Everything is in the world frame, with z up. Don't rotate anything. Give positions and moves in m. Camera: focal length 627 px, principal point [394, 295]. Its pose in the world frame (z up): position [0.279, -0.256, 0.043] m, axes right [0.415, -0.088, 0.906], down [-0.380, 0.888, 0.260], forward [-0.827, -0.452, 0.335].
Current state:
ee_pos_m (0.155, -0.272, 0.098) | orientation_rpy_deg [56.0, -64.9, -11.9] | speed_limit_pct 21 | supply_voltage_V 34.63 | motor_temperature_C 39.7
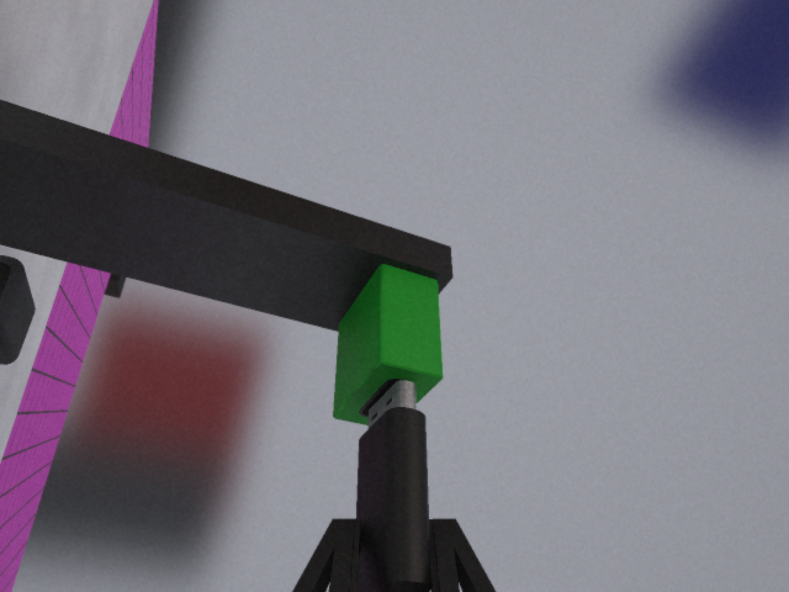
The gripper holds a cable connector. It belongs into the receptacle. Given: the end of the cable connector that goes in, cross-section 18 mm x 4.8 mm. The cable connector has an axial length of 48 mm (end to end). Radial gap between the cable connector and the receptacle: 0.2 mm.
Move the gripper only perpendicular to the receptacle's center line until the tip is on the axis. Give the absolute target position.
(0.152, -0.271, 0.098)
